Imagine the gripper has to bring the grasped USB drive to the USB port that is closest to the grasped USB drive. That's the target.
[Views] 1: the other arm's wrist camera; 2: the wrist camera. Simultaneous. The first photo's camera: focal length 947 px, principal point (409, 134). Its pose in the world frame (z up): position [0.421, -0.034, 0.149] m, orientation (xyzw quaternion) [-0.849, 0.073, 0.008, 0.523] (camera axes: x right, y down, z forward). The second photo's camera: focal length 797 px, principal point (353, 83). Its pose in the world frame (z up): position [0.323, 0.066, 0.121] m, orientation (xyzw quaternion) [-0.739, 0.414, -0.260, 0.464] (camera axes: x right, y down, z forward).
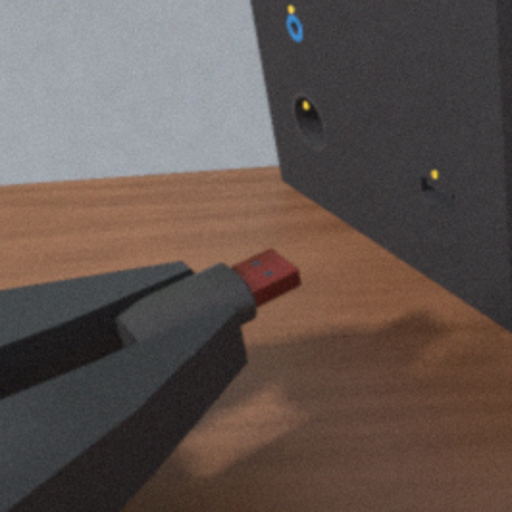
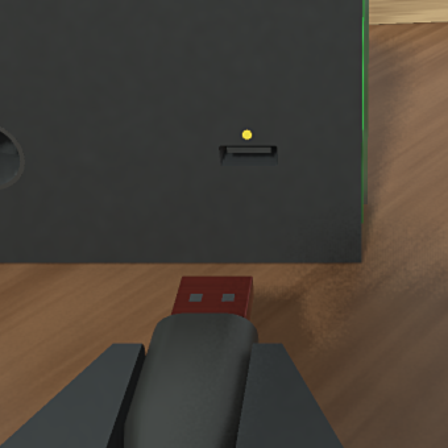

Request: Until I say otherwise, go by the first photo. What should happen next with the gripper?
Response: It's lined up and straight, so slide it straight in.

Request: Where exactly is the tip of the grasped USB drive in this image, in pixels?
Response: (286, 266)

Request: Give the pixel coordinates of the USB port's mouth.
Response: (437, 193)

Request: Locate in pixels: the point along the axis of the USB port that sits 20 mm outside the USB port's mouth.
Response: (371, 225)

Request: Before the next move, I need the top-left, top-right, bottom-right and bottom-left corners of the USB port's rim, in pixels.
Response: (420, 175), (453, 193), (455, 212), (422, 193)

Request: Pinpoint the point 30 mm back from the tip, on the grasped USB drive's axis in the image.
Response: (161, 327)

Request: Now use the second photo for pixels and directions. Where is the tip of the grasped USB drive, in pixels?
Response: (218, 285)

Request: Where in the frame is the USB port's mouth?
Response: (248, 155)

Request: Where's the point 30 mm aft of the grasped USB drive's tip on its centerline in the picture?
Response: (185, 430)

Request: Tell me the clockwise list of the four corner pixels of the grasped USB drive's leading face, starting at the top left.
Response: (181, 275), (252, 274), (254, 295), (184, 295)

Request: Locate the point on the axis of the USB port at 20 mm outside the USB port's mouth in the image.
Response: (236, 208)

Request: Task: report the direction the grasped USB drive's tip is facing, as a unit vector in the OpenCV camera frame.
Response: [0.00, -0.43, 0.90]

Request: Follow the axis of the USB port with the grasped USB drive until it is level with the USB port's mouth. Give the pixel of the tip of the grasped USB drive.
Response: (248, 154)

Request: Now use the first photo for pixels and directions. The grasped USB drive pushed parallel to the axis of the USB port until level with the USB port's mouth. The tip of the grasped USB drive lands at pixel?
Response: (437, 192)

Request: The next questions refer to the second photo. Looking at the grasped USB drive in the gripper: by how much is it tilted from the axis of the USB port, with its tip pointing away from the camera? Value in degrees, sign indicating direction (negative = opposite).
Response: 0

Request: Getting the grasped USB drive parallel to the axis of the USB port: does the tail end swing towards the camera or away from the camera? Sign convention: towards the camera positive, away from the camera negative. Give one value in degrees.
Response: 0
